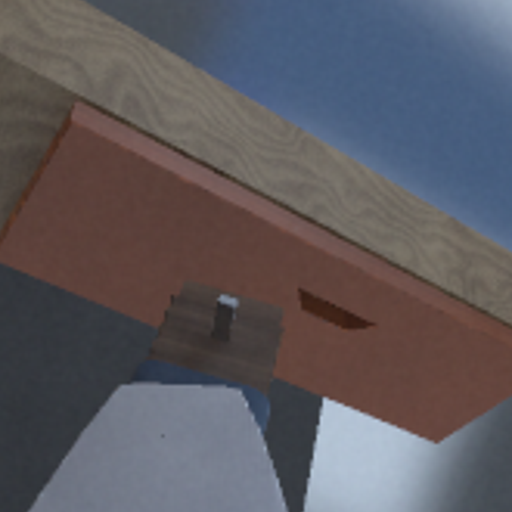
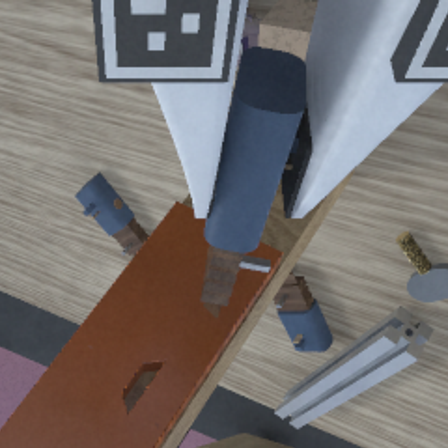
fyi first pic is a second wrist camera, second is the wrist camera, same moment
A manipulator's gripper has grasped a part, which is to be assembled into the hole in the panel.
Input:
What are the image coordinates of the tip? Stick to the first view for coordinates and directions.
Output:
[233, 301]
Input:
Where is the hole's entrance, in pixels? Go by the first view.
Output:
[331, 314]
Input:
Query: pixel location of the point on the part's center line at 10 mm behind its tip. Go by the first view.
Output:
[220, 341]
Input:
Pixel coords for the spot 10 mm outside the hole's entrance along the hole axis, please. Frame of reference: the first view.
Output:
[331, 352]
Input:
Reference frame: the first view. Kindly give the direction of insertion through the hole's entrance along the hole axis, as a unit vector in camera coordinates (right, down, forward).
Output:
[0.00, -0.81, 0.59]
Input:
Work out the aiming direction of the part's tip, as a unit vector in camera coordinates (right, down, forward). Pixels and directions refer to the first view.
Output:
[0.16, -0.73, 0.67]
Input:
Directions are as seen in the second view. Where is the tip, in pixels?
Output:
[212, 294]
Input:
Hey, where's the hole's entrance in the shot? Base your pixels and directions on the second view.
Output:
[139, 382]
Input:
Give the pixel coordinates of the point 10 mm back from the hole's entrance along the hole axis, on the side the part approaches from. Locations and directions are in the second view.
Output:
[139, 365]
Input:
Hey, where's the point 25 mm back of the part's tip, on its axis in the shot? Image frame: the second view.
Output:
[235, 211]
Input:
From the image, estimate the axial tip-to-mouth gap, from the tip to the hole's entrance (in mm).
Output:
15.1
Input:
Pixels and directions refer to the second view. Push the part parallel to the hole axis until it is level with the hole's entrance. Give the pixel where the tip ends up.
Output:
[206, 325]
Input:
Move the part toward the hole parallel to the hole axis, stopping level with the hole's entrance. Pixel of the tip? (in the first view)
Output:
[238, 240]
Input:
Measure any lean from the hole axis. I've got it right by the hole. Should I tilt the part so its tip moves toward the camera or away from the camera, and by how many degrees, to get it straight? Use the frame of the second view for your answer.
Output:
Tip away from the camera, 10°
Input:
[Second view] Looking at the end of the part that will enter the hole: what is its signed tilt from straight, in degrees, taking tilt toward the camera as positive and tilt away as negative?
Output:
10°
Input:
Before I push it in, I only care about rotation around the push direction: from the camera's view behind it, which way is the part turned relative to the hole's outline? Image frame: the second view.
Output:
Counterclockwise
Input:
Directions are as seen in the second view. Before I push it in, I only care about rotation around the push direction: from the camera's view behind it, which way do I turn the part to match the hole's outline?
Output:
Clockwise
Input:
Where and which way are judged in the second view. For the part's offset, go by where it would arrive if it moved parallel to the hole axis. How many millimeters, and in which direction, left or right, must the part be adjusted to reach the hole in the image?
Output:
17.8 mm, left
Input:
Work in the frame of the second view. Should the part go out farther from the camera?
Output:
No
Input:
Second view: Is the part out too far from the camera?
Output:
Yes
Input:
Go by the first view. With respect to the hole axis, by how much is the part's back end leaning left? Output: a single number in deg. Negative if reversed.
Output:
9
